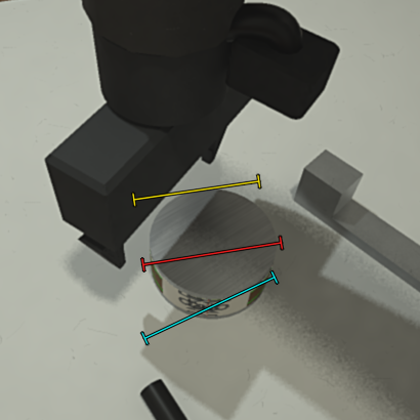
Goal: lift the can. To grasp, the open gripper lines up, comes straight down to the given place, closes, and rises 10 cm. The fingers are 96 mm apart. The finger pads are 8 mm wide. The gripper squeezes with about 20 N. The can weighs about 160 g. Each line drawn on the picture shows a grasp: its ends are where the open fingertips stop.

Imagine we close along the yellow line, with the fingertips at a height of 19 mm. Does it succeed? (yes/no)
no
